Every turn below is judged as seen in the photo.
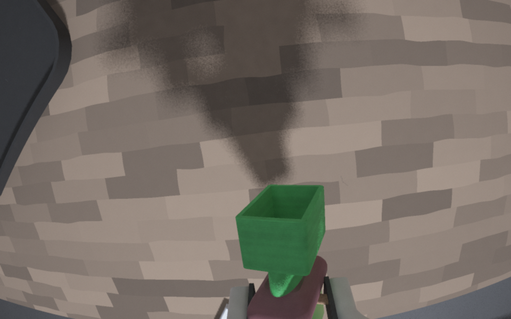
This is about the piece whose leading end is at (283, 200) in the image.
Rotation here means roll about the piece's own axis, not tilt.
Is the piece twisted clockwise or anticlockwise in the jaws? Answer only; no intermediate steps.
Clockwise
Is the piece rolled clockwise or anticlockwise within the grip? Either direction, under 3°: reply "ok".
Clockwise
